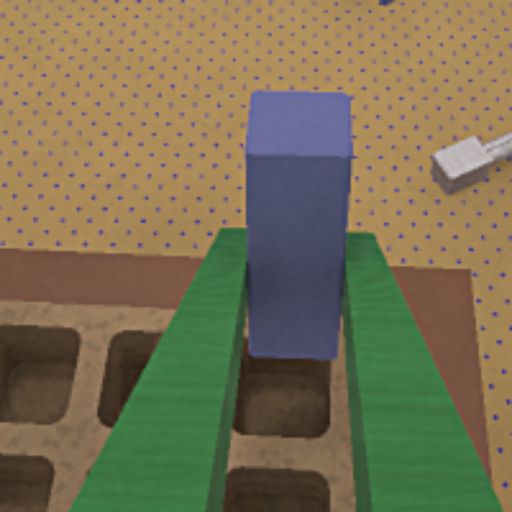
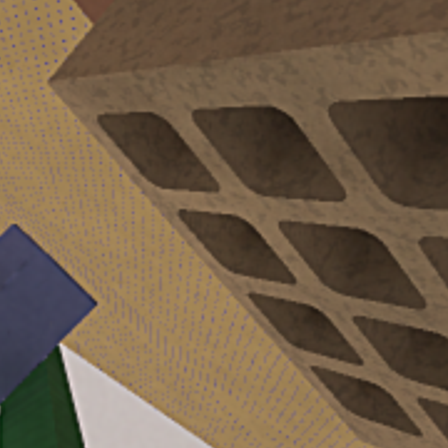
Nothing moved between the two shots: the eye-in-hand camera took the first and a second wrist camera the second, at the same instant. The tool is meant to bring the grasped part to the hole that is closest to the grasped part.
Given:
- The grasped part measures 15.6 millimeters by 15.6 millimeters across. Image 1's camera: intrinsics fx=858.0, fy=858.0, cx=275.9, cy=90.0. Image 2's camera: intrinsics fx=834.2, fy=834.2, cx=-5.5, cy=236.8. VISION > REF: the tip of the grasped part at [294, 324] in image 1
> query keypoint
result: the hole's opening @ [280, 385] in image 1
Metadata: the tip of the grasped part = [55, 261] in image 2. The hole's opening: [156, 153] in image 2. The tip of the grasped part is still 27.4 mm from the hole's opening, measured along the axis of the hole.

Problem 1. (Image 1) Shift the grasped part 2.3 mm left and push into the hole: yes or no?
No. Swing the grasped part's tail end 15° to the near side, pivoting on its leading end. Then make that move, and slide it straight in.

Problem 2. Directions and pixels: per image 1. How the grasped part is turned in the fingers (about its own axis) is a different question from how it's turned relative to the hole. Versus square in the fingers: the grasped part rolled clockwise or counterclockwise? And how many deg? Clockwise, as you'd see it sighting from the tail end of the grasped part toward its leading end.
0°

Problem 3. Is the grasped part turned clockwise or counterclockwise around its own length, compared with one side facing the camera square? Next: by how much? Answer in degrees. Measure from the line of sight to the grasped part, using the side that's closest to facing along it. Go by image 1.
0°
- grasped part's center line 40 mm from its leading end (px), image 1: [298, 154]
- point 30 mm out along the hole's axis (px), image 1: [281, 323]
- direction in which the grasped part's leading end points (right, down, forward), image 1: [-0.01, 0.81, 0.58]
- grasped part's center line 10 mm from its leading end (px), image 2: [14, 302]
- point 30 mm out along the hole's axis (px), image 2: [58, 282]
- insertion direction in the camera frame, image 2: [0.61, -0.76, 0.23]
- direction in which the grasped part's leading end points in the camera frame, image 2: [0.70, -0.72, -0.02]
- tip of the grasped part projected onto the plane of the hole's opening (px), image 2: [145, 144]
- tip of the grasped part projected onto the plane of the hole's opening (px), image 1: [292, 380]

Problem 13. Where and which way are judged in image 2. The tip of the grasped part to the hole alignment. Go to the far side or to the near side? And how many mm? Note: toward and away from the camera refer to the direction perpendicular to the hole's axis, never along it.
far side, 0.1 mm
